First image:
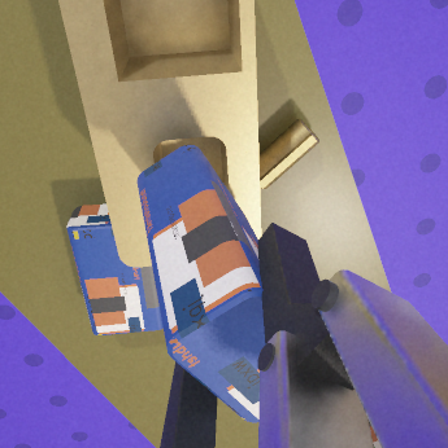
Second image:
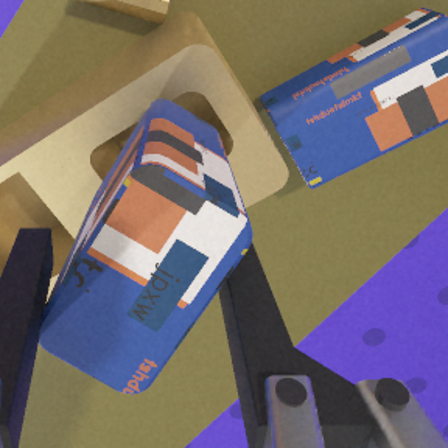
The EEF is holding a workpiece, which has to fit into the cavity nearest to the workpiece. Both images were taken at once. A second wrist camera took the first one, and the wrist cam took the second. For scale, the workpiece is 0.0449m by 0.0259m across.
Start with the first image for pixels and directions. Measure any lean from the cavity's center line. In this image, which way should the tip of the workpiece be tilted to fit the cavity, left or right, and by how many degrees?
Right, 9.0 degrees
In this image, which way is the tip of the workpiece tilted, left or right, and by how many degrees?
Left, 9.0 degrees
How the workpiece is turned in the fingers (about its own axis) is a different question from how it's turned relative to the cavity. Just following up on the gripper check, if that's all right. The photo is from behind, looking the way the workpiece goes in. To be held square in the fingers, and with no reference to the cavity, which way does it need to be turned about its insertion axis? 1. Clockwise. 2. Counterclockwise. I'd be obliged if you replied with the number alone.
2
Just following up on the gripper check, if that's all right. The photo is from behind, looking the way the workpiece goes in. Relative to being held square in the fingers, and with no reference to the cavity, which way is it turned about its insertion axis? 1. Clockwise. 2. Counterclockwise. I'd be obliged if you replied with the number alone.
1
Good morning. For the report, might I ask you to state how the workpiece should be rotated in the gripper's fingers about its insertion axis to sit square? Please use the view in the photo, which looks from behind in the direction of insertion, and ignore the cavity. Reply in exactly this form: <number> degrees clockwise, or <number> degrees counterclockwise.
30.5 degrees counterclockwise
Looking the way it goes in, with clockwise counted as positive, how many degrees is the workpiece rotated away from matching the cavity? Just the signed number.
-26.0
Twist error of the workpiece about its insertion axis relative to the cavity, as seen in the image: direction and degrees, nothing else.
counterclockwise 26.0°
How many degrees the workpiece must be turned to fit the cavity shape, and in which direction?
26.0° clockwise
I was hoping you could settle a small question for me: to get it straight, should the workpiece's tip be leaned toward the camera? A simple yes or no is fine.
No
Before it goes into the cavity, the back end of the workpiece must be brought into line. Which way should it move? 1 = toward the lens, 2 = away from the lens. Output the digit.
1
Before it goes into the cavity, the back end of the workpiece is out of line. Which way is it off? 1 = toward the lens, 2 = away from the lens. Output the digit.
2
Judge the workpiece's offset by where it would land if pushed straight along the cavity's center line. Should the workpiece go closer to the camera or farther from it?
Farther
